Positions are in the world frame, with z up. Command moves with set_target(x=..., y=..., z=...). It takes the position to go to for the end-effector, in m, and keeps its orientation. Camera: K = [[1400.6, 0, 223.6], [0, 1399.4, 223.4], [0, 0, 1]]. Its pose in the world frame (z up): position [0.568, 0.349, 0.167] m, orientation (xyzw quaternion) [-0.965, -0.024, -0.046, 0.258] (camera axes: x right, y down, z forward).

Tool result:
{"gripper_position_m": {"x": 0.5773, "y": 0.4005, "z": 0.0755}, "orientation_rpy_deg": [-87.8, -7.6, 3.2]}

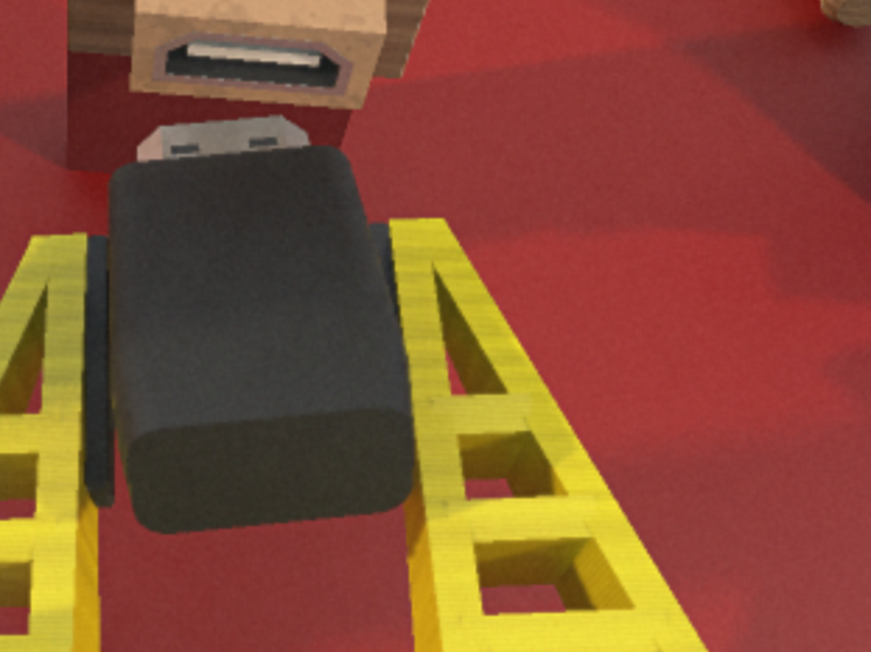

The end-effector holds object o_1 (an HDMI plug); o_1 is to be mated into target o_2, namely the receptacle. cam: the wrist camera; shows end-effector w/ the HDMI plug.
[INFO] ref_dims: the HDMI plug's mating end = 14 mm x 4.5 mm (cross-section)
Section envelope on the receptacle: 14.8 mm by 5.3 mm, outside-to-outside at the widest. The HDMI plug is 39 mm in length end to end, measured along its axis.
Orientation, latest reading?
[-87.8, -7.6, 3.2]
